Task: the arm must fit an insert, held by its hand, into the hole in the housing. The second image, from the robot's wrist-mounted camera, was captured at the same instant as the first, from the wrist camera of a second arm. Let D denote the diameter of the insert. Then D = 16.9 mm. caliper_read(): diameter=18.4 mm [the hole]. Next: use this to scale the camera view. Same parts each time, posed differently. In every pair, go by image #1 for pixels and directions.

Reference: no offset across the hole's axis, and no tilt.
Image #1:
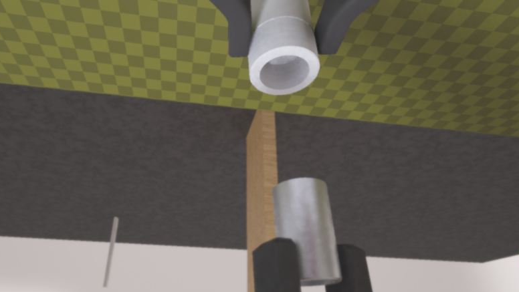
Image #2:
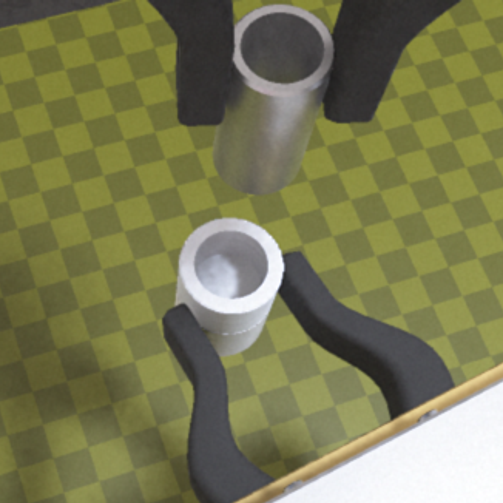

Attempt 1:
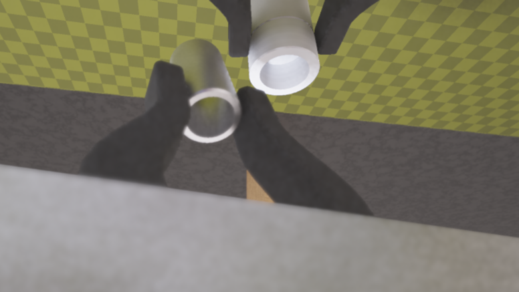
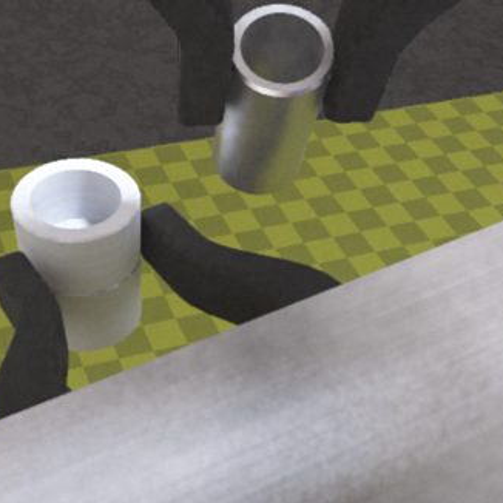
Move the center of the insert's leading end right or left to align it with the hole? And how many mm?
right, 29.6 mm
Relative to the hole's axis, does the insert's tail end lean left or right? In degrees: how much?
right, 11 deg
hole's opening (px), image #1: (284, 73)
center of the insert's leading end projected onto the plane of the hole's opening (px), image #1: (196, 42)
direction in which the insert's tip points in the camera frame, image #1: [-0.18, -0.71, 0.68]

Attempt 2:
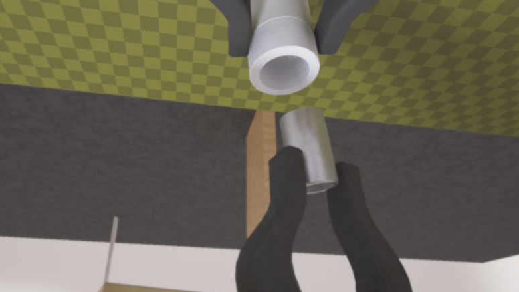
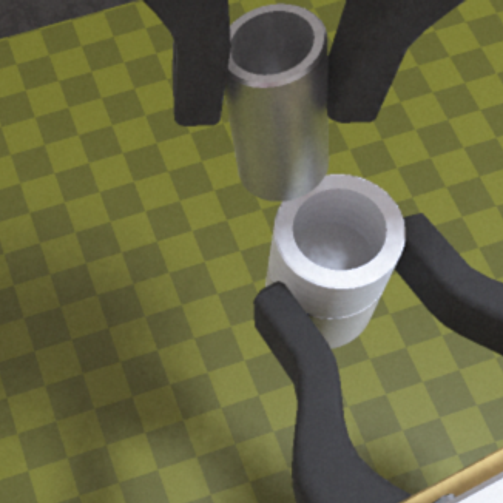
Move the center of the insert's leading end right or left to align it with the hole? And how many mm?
left, 4.0 mm
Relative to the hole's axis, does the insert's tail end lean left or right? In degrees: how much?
right, 3 deg
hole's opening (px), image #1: (284, 73)
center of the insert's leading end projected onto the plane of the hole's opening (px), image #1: (297, 93)
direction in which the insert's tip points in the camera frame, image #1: [-0.12, -0.95, 0.28]

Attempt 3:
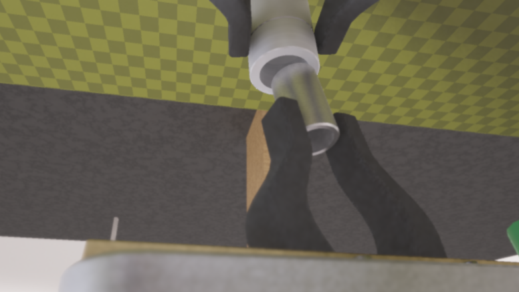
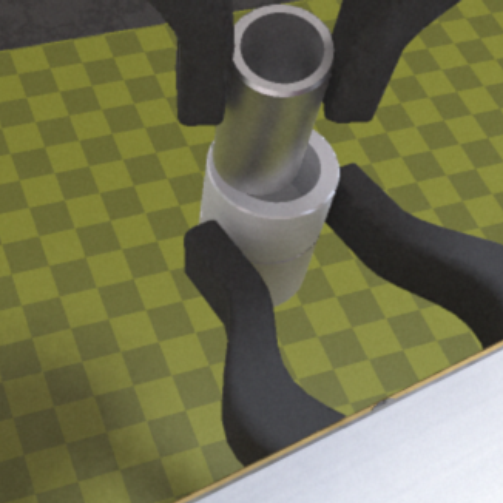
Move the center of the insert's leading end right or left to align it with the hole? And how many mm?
left, 3.0 mm
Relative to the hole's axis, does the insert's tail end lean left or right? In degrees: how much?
right, 7 deg
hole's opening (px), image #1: (284, 73)
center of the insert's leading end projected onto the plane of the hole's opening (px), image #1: (292, 75)
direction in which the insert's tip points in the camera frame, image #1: [-0.12, -0.84, 0.53]
